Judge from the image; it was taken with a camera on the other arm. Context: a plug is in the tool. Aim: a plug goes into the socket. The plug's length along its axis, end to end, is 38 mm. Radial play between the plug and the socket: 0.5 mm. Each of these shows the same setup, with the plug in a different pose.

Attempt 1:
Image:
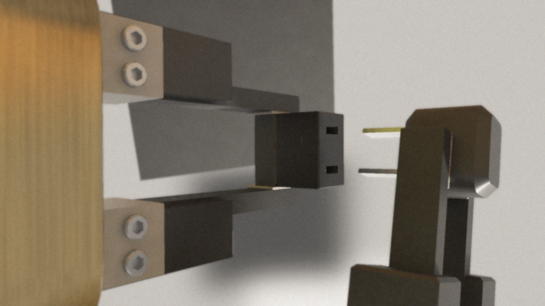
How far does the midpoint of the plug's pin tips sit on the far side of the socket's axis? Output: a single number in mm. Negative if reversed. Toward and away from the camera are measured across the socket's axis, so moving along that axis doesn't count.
+4.2

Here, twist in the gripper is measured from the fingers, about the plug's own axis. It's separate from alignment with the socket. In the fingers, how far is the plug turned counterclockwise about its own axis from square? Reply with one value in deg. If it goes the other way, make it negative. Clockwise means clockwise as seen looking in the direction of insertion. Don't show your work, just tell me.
0

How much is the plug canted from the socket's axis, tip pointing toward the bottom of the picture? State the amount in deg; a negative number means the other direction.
0
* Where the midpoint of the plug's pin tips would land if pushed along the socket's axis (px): (338,152)
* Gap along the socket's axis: 9.2 mm

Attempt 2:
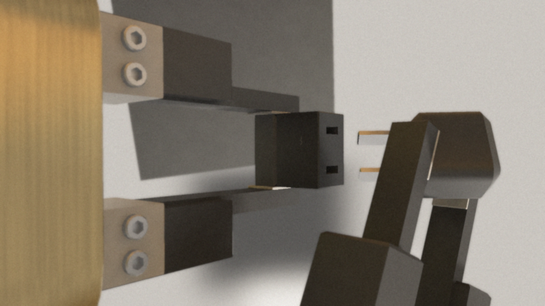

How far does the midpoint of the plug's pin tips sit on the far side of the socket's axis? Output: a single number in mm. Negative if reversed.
-1.5

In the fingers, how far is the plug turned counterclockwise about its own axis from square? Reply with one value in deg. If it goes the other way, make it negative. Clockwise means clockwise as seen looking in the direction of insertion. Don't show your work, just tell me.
+1

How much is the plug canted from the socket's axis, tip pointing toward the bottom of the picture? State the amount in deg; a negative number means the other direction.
+1
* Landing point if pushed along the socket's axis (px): (329,155)
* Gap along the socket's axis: 10.0 mm

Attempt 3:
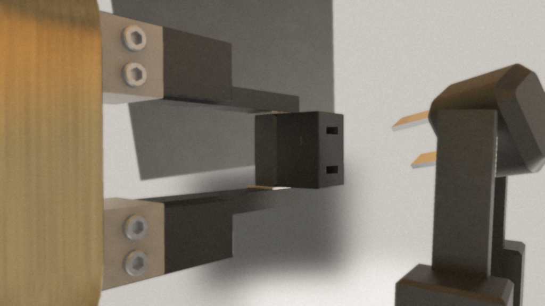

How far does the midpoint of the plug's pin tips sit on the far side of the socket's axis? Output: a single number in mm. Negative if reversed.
+3.6

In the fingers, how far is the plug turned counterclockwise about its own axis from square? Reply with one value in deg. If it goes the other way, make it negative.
+26

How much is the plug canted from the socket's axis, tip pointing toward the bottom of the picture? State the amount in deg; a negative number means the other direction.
+9
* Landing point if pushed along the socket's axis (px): (337,144)
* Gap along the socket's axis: 23.1 mm

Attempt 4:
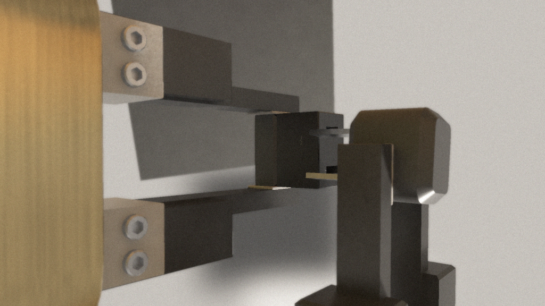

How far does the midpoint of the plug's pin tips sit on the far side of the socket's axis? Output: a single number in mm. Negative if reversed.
-12.5

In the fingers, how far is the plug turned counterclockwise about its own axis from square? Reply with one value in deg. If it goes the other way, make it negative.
-7

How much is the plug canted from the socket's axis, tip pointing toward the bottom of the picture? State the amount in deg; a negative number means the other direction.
-1
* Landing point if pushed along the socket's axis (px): (310,154)
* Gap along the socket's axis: 0.5 mm

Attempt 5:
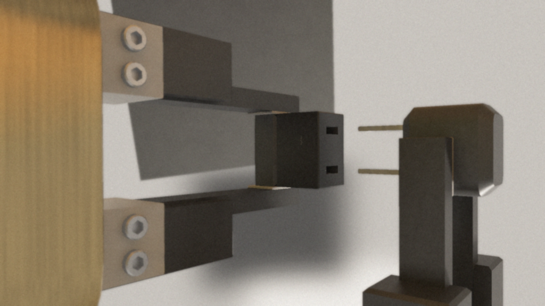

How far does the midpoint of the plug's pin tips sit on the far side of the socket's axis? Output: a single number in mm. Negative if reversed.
-0.4

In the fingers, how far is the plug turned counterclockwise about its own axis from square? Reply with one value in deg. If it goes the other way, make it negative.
0

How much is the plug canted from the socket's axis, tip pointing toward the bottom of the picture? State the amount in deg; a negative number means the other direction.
0
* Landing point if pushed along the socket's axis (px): (331,150)
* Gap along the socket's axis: 10.7 mm

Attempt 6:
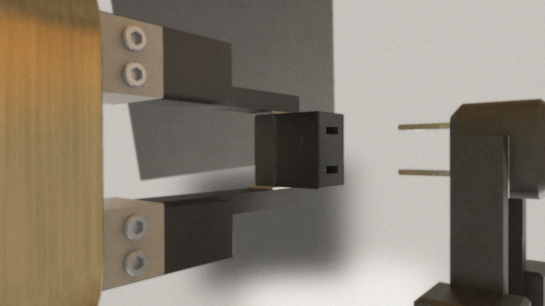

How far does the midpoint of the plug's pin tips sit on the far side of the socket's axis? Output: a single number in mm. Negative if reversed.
0.0

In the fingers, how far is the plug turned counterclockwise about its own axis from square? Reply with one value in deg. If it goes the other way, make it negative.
0

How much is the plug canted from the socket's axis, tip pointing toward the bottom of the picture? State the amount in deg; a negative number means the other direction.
0
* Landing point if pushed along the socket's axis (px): (332,150)
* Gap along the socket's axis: 23.1 mm

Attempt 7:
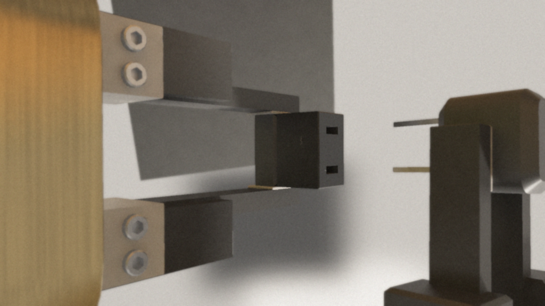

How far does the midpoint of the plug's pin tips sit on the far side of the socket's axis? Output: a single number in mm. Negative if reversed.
-1.6

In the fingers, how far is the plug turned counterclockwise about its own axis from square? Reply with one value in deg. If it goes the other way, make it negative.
0

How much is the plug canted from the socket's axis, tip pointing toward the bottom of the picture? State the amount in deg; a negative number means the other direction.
+2
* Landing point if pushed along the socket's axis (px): (329,148)
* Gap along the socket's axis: 22.7 mm
